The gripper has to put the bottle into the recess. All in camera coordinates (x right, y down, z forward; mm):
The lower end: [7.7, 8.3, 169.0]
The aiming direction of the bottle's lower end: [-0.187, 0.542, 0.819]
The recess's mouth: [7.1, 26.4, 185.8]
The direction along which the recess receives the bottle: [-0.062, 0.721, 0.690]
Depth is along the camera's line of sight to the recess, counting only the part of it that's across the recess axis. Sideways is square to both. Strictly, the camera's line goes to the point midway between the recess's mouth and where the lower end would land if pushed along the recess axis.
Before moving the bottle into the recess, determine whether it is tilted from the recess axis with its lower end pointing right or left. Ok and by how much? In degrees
8.9° left

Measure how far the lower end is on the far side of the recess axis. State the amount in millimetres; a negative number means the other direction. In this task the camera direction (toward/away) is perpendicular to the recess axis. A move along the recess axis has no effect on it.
0.3

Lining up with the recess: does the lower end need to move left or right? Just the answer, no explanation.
Right

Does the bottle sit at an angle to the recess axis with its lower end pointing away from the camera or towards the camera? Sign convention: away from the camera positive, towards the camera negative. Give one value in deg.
11.6
